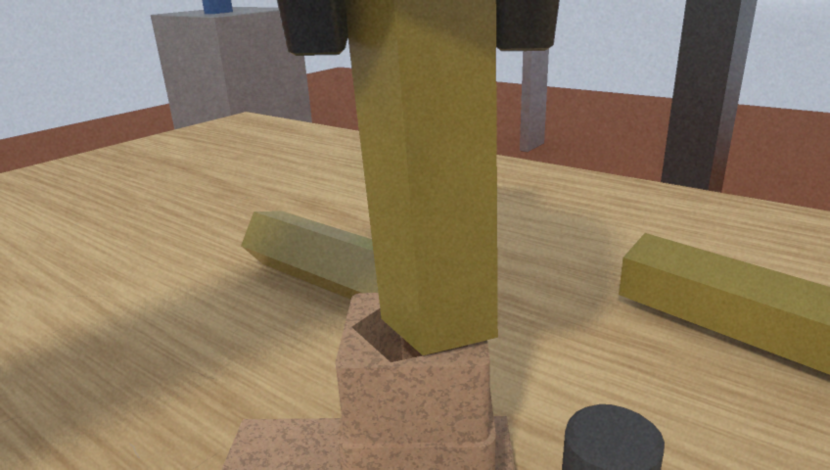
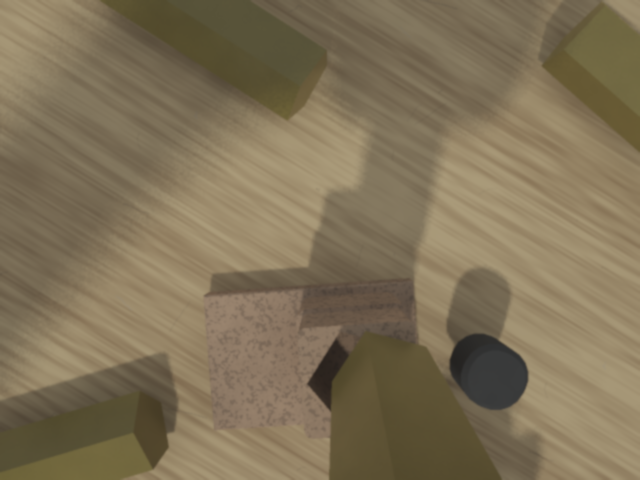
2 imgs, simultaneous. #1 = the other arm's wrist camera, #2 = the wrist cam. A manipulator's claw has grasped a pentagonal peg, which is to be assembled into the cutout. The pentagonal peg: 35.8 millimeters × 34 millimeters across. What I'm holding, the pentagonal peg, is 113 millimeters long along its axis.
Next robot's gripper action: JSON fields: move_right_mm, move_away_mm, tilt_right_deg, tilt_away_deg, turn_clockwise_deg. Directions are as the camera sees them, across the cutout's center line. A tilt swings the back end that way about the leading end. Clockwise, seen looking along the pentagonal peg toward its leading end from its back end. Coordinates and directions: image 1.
{"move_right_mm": -8.9, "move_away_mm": -0.4, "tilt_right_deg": 2, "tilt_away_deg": 3, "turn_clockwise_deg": 0}
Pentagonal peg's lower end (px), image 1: [443, 316]
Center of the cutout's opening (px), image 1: [414, 325]
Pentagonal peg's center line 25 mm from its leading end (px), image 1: [439, 243]
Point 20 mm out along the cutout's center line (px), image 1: [411, 266]
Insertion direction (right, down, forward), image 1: [0.03, 0.90, 0.43]
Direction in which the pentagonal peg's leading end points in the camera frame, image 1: [0.06, 0.88, 0.48]
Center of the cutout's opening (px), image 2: [359, 380]
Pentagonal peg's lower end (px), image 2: [384, 379]
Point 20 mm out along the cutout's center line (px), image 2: [363, 400]
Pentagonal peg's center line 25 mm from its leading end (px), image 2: [392, 410]
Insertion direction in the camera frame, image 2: [0.01, -0.03, 1.00]
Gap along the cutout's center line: 3 mm
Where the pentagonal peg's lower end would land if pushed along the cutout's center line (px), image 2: [383, 376]
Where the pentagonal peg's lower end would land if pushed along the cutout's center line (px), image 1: [444, 323]
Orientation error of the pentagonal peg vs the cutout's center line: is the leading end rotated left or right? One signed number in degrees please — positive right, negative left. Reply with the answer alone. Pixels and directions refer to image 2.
2
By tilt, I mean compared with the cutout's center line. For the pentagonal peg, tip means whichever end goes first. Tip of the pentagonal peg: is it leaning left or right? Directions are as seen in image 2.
Right.
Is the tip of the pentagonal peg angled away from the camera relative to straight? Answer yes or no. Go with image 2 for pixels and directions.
no
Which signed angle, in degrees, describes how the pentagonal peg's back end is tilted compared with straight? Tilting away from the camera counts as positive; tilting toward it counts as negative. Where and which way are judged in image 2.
+3°
